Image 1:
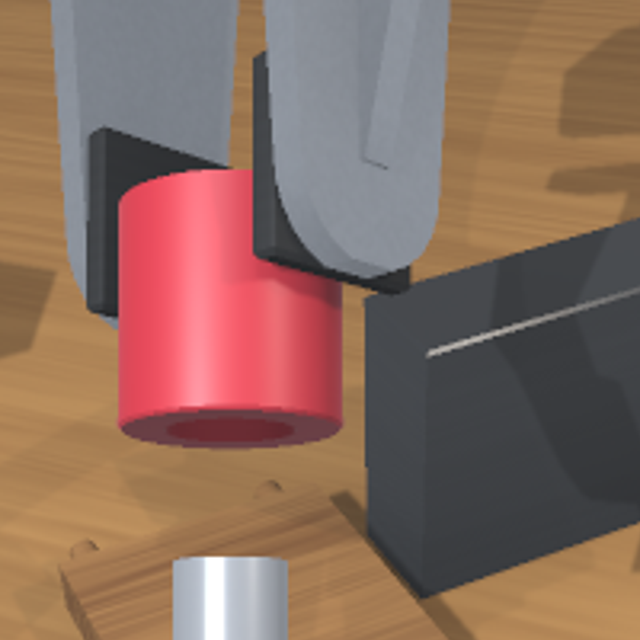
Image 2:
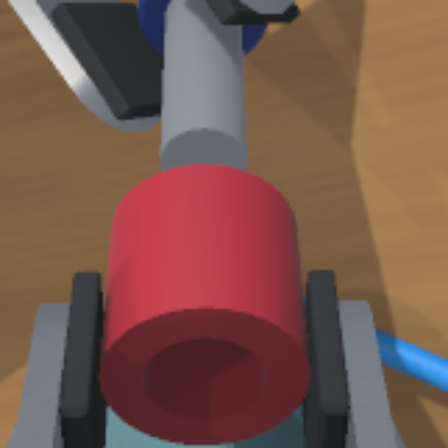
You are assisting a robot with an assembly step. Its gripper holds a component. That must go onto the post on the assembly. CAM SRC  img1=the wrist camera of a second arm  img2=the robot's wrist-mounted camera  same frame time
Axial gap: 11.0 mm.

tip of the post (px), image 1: x=230, y=561
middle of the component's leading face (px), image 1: x=230, y=430
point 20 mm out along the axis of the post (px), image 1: x=230, y=325
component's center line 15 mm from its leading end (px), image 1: x=230, y=255
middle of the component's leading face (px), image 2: x=204, y=233
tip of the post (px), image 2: x=204, y=162
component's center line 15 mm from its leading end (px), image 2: x=204, y=345
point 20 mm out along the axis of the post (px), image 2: x=204, y=298
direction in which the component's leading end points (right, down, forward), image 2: [-0.03, -0.63, 0.77]
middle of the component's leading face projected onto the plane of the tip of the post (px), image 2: x=204, y=162
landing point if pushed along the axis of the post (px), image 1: x=230, y=561
